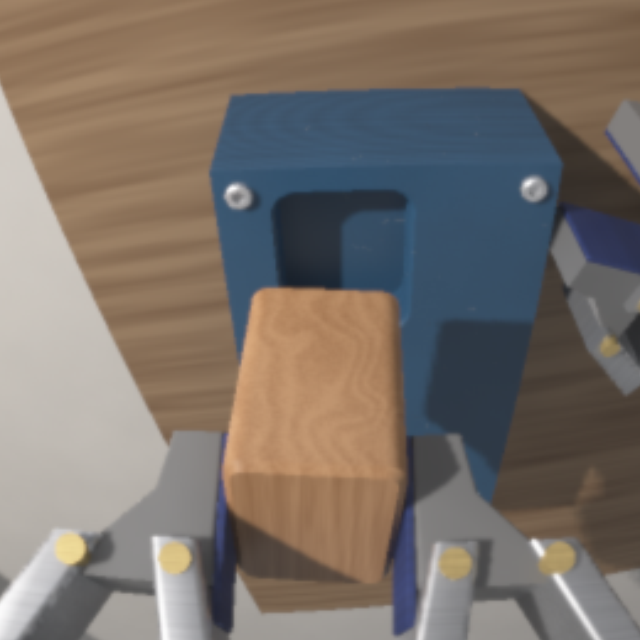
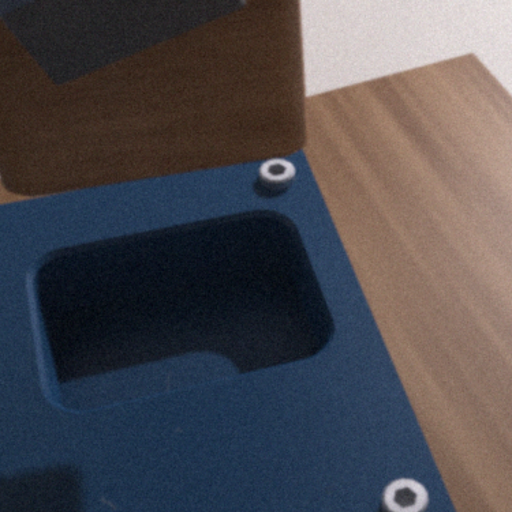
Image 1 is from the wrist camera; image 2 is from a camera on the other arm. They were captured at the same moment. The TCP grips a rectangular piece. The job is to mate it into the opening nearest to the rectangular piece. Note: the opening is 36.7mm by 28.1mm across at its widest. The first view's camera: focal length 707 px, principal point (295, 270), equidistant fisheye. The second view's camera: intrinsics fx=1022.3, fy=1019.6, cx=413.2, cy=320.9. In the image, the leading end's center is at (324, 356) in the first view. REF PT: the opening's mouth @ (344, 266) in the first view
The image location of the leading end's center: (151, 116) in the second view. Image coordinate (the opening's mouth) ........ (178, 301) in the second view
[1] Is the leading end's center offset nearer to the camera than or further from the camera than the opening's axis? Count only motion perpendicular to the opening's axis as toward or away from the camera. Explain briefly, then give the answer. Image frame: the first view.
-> The first view: leading end at (324, 356), opening at (344, 266)
The second view: leading end at (151, 116), opening at (178, 301)
Let g be the gap along the axis, d the offset away from the first view's camera, and s the offset to the right in the first view
s ≈ -4.2 mm
In the first view it looks 16.3 mm out along the axis: 0.61 g + 0.79 d + 0.02 s = 16.3
In the second view it looks 0.8 mm across the axis (right is positive): -1.0 d + 0.04 s = 0.8
Solving: g = 28.1 mm, d = -1.0 mm
=> nearer
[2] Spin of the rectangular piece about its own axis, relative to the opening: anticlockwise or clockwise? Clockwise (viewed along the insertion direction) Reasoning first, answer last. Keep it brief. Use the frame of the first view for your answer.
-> Across its leading end, its midline runs from (263, 353) to (386, 358)
Matched to the opening, that would run from (263, 355) to (386, 356)
So it's rolled about 3° clockwise
=> clockwise
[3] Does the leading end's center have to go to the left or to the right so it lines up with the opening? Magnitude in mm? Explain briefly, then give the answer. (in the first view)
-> Leading end at (324, 356), opening at (344, 266)
Gap along the axis ≈ 28.2 mm
Pushed straight in, it lands at (325, 263)
Its miss has a component of 19.5 px to the left
Scale that way ≈ 4.66 px/mm
Offset = 19.5 / 4.66 = 4.2 mm
=> right, 4.2 mm
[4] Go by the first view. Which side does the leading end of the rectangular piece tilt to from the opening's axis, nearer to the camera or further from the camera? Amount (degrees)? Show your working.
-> If it were straight, the rectangular piece would be seen about 45° from end-on
It's seen about 45° from end-on
Its tail end leans 45 - 45 = 0°
=> 0°
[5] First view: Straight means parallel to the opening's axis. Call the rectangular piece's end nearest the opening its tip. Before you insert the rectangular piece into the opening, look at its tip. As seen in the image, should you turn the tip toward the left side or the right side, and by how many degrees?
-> The left side, 2 degrees
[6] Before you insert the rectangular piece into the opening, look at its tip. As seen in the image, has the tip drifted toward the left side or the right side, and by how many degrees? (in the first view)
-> The right side, 2 degrees
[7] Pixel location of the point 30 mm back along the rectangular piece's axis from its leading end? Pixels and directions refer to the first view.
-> (316, 492)
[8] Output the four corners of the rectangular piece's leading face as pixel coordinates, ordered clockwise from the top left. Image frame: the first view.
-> (259, 288), (393, 293), (380, 413), (266, 408)
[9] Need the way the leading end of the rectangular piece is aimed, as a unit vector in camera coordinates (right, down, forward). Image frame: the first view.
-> [0.07, -0.62, 0.78]
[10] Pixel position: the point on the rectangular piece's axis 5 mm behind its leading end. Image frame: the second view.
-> (144, 80)
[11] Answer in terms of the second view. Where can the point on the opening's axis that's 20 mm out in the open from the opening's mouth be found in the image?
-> (158, 192)
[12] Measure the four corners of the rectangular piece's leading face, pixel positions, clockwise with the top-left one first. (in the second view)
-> (9, 81), (264, 46), (302, 154), (15, 199)
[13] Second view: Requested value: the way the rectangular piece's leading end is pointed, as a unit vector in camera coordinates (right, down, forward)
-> [-0.03, 0.67, 0.74]
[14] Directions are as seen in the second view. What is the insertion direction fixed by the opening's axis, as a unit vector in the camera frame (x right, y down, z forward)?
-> [-0.05, 0.65, 0.76]
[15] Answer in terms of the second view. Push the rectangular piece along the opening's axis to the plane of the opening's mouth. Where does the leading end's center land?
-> (180, 278)
